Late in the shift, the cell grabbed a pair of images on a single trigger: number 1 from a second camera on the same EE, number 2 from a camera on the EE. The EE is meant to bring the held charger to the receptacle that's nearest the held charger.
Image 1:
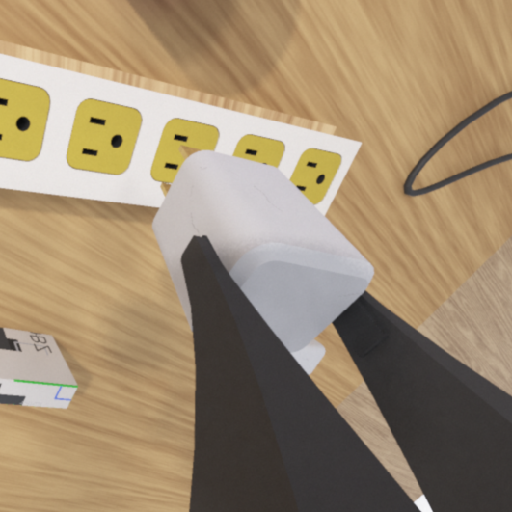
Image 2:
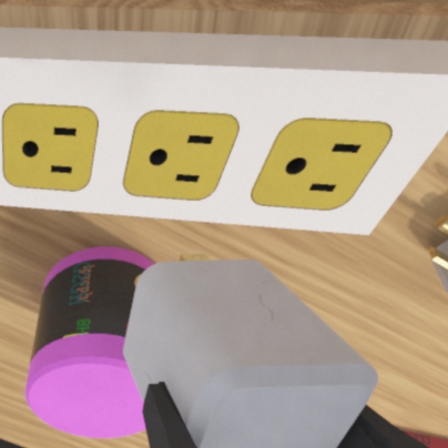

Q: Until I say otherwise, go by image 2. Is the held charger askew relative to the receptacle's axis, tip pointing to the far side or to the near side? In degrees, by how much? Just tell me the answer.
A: far side, 12°
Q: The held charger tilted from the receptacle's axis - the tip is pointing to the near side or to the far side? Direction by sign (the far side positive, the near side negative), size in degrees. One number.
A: +12
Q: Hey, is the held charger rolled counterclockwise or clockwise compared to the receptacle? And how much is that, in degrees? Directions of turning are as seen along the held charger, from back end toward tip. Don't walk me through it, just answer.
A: 0°
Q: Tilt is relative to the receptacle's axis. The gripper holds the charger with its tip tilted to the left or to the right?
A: The tip is tilted to the left.
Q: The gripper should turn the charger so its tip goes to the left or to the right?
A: So the tip goes to the right.
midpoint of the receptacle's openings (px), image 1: (104, 139)
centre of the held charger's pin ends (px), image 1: (194, 171)
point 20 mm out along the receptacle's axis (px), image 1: (126, 148)
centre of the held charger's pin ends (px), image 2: (165, 280)
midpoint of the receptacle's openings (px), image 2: (177, 158)
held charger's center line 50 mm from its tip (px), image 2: (251, 407)
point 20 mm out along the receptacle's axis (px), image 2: (179, 195)
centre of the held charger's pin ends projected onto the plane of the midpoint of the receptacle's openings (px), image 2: (162, 161)
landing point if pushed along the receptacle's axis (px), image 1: (113, 137)
